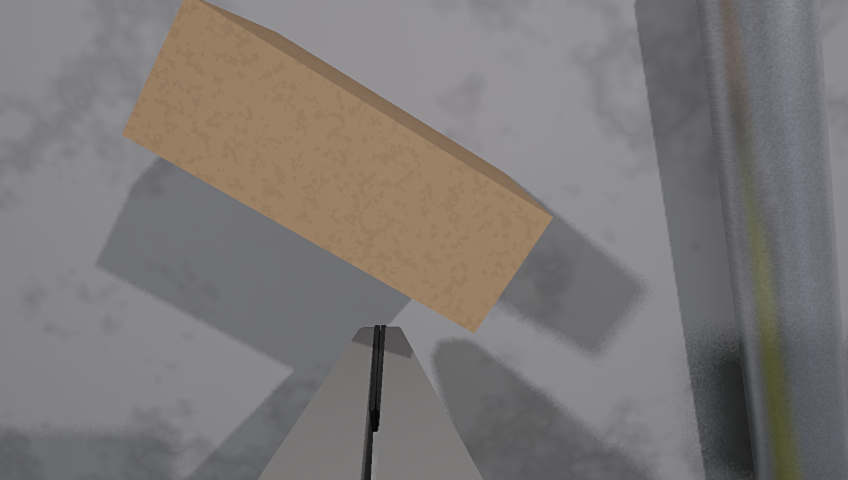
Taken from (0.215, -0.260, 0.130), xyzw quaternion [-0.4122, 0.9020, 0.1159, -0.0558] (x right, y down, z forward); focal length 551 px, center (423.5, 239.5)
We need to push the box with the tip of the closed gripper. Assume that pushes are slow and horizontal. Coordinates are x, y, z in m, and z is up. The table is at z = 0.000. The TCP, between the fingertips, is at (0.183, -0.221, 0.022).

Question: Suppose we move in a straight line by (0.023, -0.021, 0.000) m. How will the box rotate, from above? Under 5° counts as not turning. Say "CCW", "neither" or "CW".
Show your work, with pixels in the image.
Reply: The push goes from (381, 336) to (381, 189).
In the image, it goes mostly up.
The center of mass is at (359, 158).
The push's line passes right of the center of mass.
Pushing up, right of the center of mass, turns it counterclockwise.
Answer: CCW
